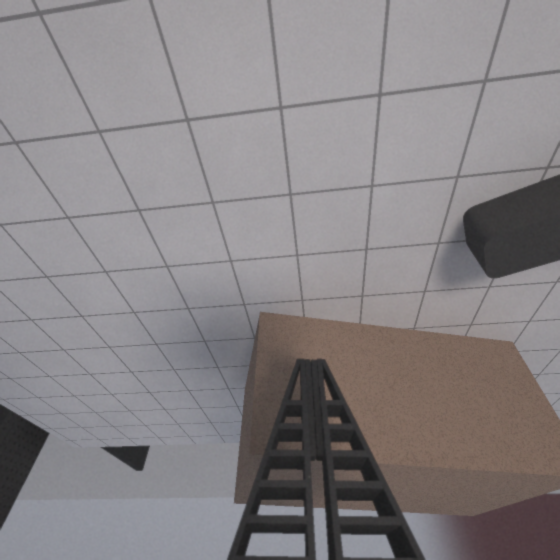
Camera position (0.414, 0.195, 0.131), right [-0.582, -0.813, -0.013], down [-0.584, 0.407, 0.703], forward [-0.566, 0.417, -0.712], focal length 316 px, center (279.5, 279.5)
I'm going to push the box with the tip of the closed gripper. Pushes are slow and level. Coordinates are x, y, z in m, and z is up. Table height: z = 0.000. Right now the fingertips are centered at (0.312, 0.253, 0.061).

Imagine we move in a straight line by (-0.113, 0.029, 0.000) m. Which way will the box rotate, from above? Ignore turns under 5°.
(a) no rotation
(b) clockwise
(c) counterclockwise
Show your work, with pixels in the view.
The push goes from (310, 362) to (363, 450).
In the view, it goes mostly down.
The center of mass is at (374, 421). Projected to the push's height, it's at (380, 451).
The push's line passes left of the center of mass.
Pushing down, left of the center of mass, turns it counterclockwise.
Answer: c

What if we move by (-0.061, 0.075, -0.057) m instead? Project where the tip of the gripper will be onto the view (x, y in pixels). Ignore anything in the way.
(264, 360)

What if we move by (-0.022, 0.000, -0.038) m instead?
(328, 318)

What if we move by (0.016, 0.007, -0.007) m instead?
(275, 336)

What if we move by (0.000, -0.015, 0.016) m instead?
(347, 388)

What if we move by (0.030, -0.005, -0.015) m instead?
(278, 291)

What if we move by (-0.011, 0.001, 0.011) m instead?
(325, 399)

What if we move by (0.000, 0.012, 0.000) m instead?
(287, 370)
